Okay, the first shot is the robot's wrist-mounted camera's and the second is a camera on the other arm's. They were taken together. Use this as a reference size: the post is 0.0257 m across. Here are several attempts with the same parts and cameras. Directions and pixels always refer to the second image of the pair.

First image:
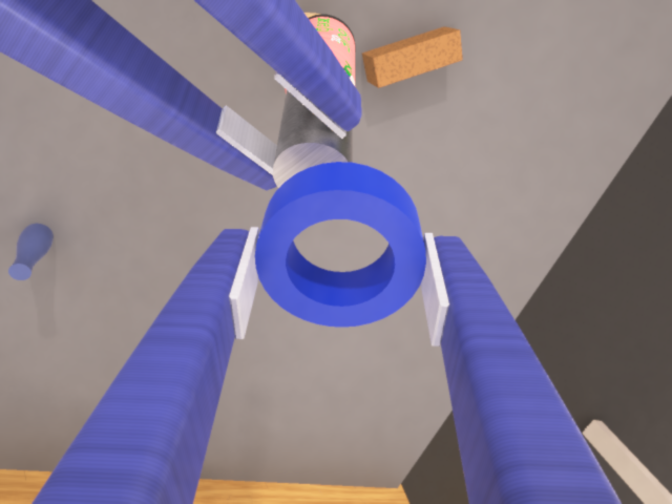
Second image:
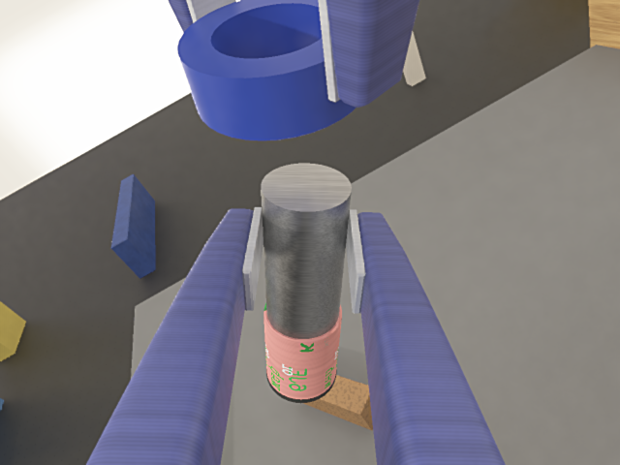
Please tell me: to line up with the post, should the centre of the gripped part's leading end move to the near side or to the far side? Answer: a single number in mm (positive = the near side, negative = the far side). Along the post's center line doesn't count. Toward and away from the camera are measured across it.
7.2
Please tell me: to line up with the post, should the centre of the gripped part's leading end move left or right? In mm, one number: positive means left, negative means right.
-6.7
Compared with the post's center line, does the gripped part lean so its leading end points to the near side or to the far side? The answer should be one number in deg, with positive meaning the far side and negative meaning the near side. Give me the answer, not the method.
9
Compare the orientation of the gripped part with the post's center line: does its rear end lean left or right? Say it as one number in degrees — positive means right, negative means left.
-9
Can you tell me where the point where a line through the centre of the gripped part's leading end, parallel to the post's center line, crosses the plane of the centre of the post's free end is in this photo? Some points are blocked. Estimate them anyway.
(283,172)
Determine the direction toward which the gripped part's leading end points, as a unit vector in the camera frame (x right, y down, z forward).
[0.12, 0.67, 0.73]

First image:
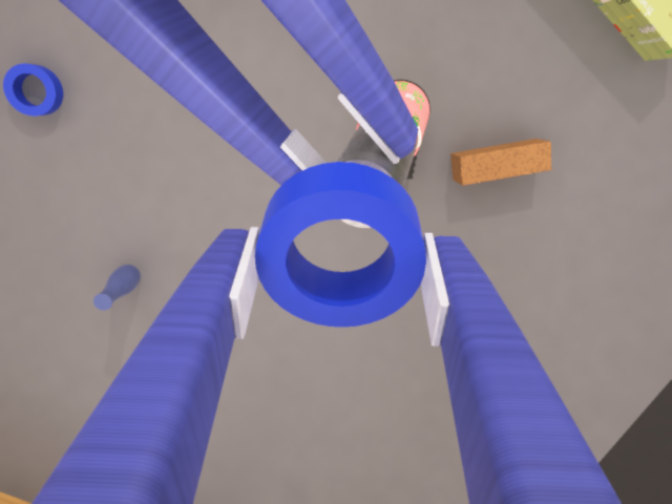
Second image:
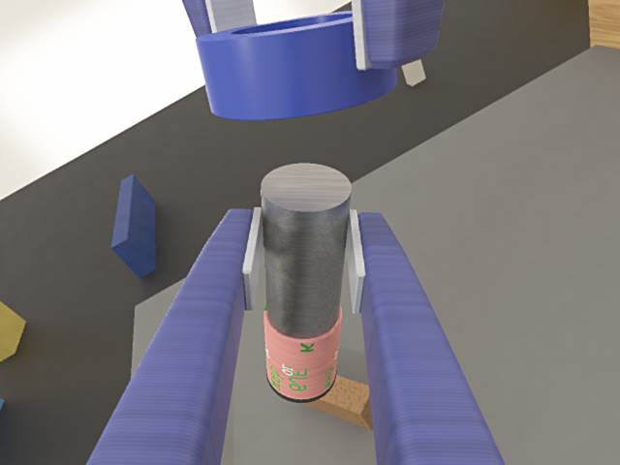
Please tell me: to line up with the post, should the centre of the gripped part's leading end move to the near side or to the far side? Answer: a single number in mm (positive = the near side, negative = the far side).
-1.5
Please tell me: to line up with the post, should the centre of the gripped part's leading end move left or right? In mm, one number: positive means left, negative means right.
-1.4
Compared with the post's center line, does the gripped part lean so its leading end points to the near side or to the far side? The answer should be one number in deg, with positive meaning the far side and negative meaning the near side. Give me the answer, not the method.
-9
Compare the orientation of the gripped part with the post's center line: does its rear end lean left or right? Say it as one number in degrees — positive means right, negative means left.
-9
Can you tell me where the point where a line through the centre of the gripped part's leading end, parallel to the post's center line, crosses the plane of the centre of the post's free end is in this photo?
(301,188)
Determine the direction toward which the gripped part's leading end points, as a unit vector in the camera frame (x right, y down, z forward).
[0.13, 0.87, 0.48]

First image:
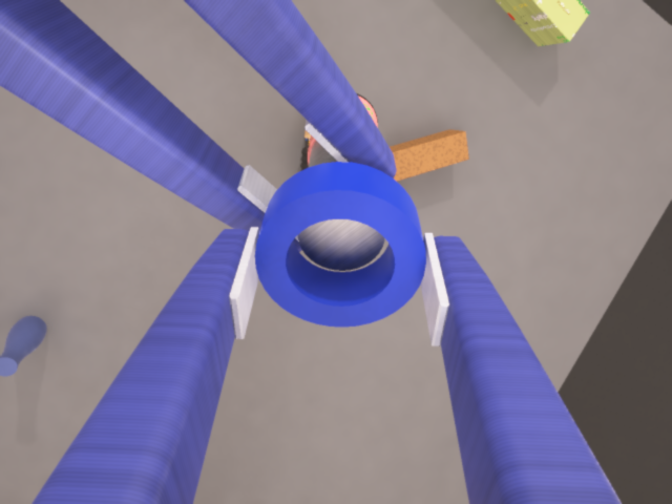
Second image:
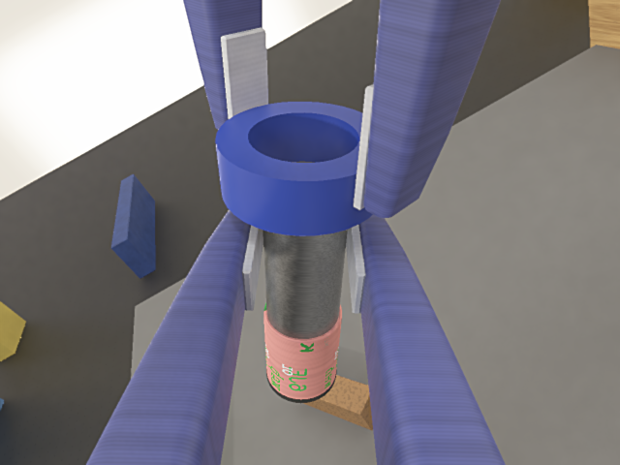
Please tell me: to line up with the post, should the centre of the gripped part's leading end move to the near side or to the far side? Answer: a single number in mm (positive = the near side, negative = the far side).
-1.1
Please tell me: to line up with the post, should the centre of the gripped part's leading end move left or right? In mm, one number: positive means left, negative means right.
-1.0
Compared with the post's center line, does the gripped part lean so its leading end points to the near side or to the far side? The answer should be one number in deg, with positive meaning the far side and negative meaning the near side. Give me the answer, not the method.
0
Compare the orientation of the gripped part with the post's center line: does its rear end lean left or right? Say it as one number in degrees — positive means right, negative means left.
0
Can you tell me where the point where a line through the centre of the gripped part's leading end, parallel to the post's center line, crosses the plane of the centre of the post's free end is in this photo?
(302,187)
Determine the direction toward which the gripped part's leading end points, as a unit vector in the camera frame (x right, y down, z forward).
[-0.02, 0.79, 0.62]

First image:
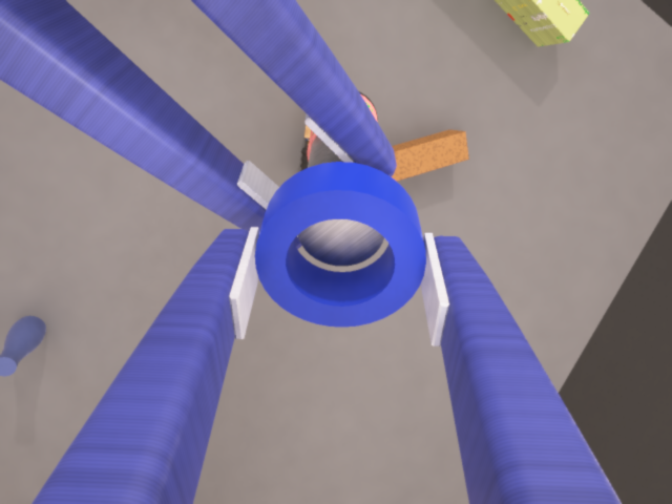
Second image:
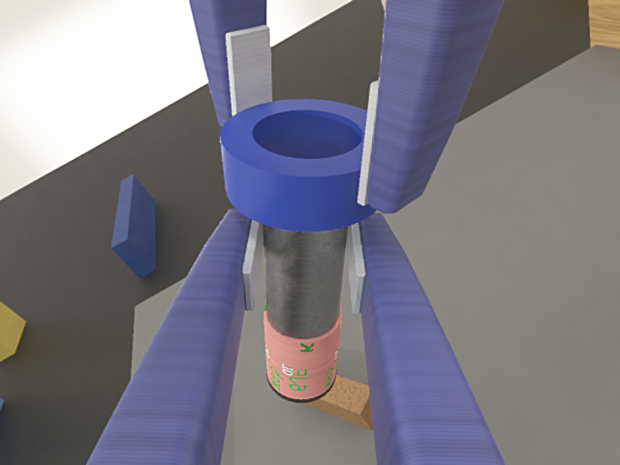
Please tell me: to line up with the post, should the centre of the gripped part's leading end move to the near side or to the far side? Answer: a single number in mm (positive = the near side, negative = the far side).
0.0
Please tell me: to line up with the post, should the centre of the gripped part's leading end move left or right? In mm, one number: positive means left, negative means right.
0.0
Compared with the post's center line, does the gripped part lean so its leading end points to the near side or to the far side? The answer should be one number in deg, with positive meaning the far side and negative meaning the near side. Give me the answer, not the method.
0
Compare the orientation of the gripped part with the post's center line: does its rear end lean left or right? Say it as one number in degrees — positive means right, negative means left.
0
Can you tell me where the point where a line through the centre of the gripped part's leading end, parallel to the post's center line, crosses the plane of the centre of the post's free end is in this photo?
(306,185)
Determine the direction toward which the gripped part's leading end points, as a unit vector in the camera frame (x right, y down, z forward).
[-0.03, 0.79, 0.62]

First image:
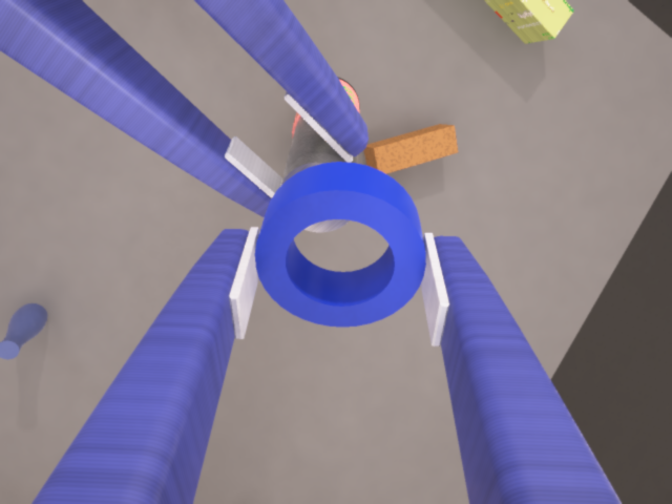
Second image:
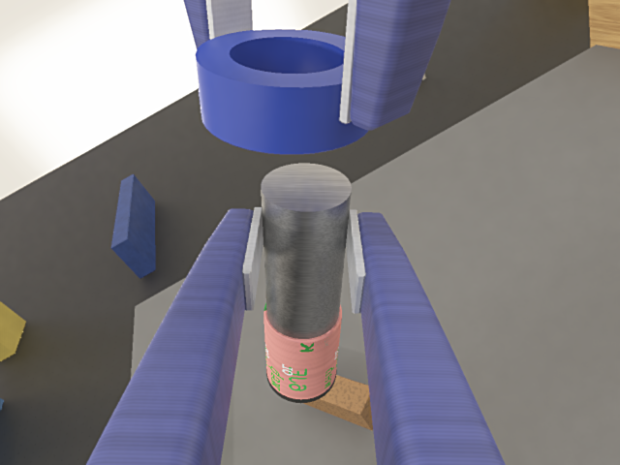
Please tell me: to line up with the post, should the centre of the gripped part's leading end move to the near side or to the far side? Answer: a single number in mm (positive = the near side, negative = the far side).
5.7
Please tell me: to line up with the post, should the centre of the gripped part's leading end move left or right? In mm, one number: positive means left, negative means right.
-5.3
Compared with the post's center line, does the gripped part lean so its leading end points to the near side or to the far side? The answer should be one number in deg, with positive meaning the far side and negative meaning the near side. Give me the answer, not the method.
0
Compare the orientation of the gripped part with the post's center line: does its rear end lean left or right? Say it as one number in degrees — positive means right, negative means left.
1
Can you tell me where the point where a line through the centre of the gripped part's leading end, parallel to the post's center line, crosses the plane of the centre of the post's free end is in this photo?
(288,174)
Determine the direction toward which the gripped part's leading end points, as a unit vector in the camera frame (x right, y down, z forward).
[-0.04, 0.78, 0.62]
